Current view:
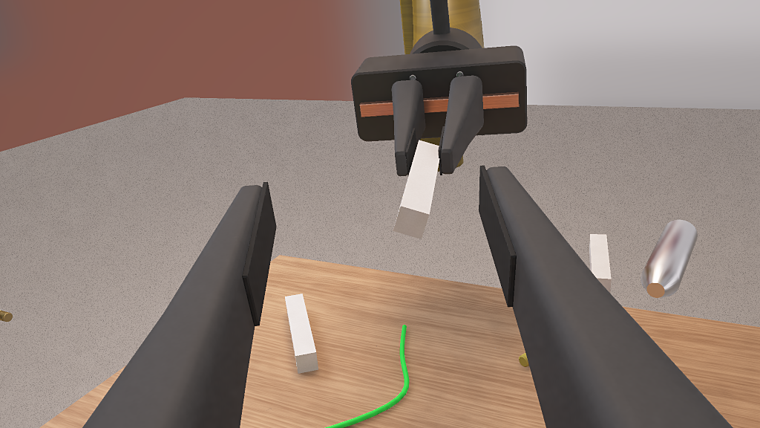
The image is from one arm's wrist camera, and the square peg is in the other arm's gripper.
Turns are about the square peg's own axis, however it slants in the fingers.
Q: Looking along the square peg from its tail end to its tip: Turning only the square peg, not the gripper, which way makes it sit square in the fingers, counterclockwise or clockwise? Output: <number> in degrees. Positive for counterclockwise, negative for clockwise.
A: -21
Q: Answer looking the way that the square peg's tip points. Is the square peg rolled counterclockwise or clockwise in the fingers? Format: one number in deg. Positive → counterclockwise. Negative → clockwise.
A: 21
